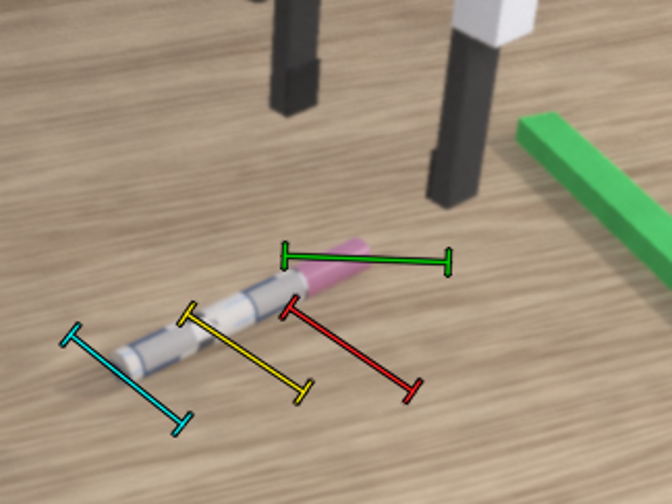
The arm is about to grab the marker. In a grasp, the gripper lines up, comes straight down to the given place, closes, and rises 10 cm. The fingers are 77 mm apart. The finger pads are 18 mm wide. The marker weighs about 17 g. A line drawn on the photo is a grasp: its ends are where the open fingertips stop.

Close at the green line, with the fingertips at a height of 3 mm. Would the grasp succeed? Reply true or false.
false
